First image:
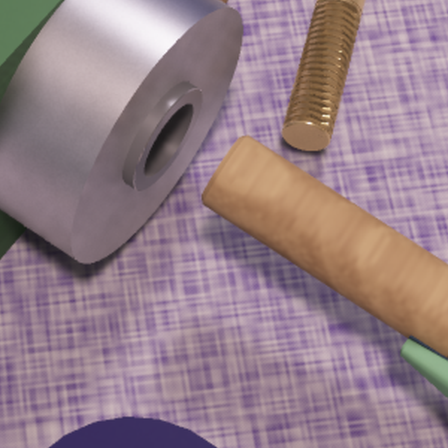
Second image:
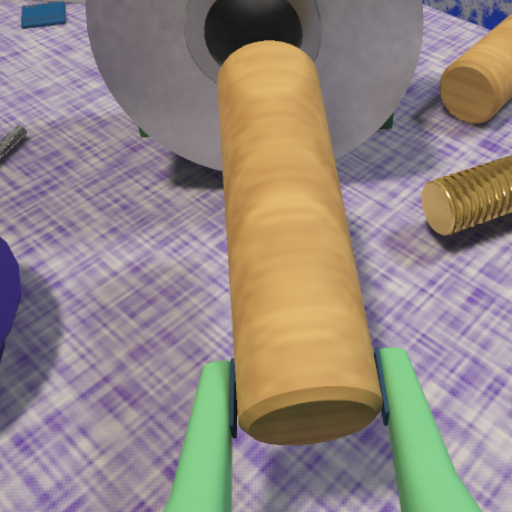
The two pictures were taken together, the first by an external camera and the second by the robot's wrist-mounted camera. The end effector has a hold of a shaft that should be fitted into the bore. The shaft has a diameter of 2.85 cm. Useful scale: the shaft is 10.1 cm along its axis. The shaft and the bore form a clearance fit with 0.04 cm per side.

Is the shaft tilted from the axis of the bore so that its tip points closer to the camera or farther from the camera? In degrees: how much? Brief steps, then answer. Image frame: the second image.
If it were straight, the shaft would be seen about 31° from end-on
It's seen about 40° from end-on
Its back end leans 40 - 31 = 9° farther from the camera, so its tip points closer to the camera
So: Closer, 9°

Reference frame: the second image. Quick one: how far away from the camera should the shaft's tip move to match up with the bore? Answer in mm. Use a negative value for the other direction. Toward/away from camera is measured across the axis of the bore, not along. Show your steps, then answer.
The second image: tip at [267, 80], bore at [253, 35]
The first image: tip at [221, 167], bore at [169, 140]
Let g be the gap along the axis, d the offset away from the second image's camera, and s the offset to the right in the second image
s ≈ 3.8 mm
In the second image it looks 11.6 mm out along the axis: 0.45 g + 0.89 d - 0.02 s = 11.6
In the first image it looks 20.1 mm out along the axis: 0.96 g + 0.24 d + 0.14 s = 20.1
Solving: g = 19.6 mm, d = 3.2 mm
So: -3.2
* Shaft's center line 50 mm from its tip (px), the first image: [343, 246]
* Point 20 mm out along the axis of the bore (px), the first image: [216, 170]
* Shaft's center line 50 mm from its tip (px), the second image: [285, 219]
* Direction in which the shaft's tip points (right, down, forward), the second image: [-0.14, -0.83, 0.54]
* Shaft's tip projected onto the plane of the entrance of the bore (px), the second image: [266, 45]
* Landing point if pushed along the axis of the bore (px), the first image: [174, 138]

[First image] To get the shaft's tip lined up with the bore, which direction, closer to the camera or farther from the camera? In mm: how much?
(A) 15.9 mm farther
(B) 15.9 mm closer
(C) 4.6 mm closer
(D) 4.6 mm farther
C
